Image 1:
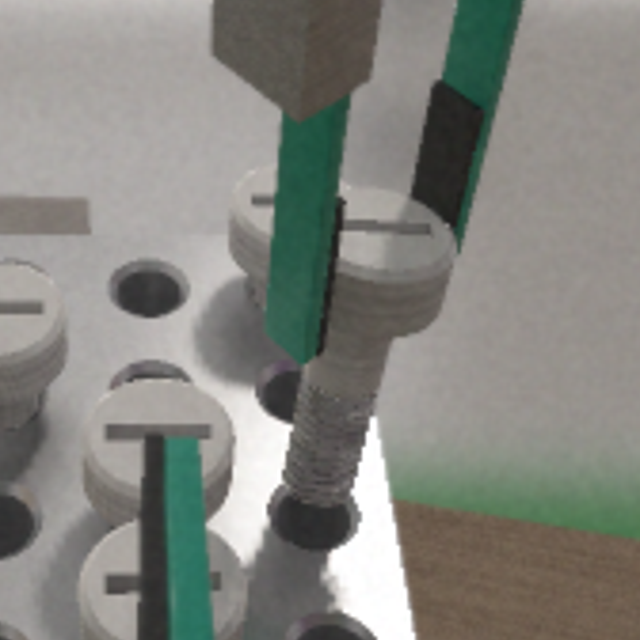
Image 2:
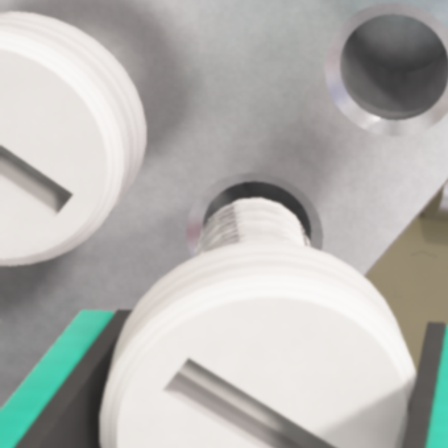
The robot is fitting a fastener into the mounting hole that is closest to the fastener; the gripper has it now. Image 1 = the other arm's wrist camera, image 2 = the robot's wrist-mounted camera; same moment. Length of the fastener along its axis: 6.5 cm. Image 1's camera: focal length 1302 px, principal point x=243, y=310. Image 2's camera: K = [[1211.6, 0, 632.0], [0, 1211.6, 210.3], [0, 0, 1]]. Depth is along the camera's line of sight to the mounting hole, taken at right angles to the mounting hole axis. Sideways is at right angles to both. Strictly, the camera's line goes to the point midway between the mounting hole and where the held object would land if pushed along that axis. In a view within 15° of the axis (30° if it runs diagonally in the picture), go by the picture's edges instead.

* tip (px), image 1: x=318, y=481
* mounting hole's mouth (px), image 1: x=314, y=513
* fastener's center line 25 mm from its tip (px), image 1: x=338, y=392
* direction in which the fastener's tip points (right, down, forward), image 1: [-0.13, 0.79, 0.59]
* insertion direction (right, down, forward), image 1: [-0.07, 0.68, 0.73]
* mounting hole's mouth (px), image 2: x=255, y=235
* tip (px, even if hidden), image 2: x=253, y=249
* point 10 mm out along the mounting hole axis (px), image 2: x=245, y=259
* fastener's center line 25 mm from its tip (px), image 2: x=257, y=302
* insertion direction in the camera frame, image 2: [-0.14, -0.33, 0.93]
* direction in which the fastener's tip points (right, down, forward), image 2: [-0.31, -0.24, 0.92]
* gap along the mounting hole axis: 9 mm
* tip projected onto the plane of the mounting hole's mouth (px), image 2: x=262, y=227
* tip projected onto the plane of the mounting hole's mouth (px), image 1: x=313, y=506
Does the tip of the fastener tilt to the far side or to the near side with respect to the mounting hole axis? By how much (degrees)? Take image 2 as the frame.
8° to the far side
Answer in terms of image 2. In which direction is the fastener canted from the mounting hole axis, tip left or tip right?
left
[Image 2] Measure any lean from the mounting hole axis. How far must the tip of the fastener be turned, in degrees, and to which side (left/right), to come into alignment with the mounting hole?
7 degrees, right
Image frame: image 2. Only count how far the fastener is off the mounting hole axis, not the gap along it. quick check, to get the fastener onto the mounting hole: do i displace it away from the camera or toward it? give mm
away from the camera, 2 mm
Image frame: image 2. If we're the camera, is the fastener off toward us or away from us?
toward us
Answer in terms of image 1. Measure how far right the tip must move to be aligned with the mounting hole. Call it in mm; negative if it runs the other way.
0
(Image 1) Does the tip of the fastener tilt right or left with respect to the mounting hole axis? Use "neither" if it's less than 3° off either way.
neither
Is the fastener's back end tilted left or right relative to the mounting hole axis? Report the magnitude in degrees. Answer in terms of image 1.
2° right
